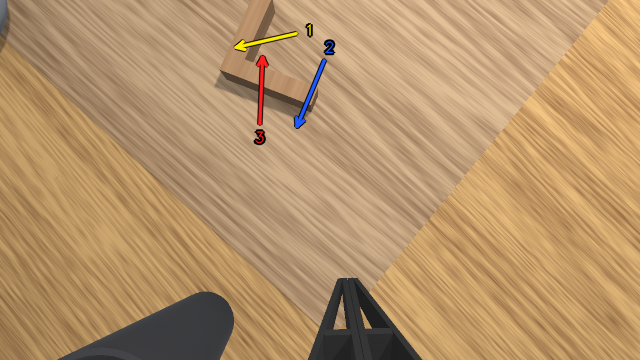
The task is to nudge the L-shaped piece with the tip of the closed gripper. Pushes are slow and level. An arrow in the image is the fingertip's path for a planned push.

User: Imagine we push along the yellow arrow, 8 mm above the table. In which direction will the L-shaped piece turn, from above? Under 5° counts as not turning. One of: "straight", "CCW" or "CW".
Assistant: CCW
